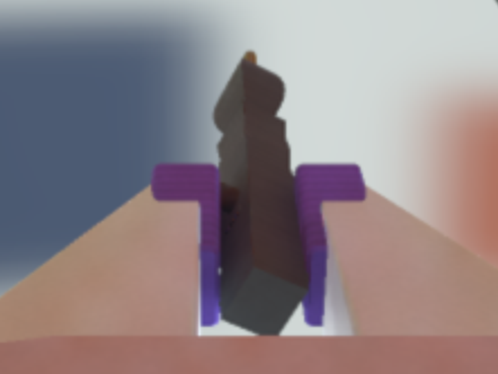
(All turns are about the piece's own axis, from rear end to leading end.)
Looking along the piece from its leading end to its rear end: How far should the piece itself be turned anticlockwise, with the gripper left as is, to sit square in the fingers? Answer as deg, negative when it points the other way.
-27.0
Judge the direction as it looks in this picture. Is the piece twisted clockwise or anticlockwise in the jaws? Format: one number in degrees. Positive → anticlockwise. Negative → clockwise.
-27.0
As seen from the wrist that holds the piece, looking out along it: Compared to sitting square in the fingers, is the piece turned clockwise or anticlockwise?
Clockwise
